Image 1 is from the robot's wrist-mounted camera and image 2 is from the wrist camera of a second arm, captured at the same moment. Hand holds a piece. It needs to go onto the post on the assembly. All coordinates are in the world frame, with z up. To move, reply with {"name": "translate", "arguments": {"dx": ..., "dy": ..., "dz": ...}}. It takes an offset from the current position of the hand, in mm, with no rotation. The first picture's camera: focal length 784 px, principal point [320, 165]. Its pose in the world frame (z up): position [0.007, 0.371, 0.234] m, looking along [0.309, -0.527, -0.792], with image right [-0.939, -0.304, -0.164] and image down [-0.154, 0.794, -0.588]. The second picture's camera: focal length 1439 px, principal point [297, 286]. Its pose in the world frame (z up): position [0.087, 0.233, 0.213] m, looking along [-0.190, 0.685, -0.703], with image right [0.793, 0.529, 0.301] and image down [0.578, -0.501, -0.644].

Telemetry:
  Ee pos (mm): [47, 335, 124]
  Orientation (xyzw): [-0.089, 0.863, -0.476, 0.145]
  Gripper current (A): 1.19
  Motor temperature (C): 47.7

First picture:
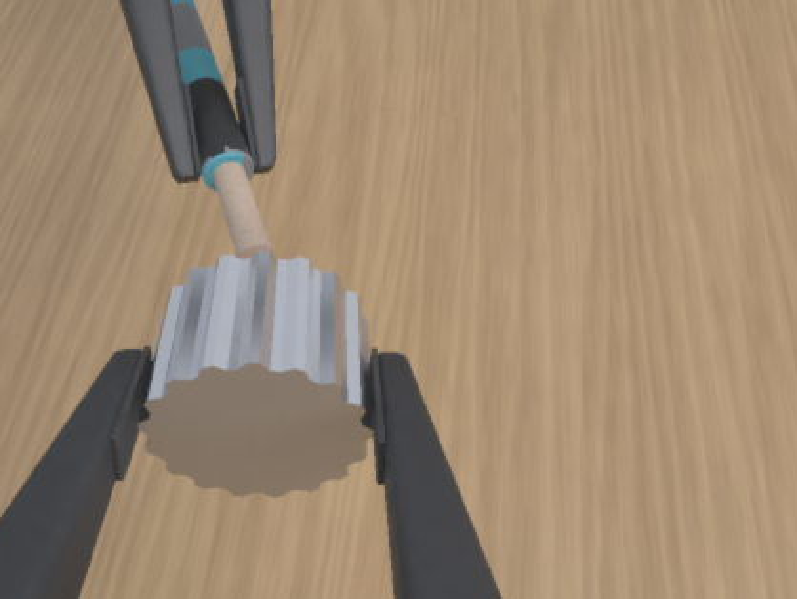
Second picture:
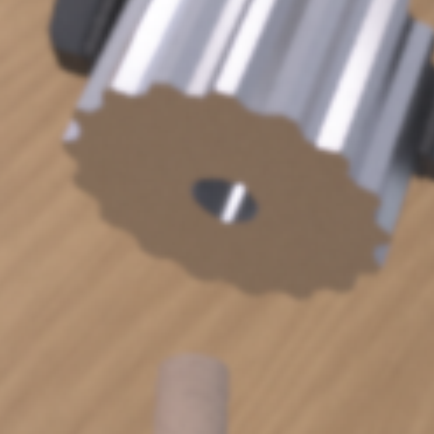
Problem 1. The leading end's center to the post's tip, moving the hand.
{"name": "translate", "arguments": {"dx": 9, "dy": -14, "dz": -6}}

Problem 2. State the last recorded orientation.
[-0.089, 0.863, -0.476, 0.145]
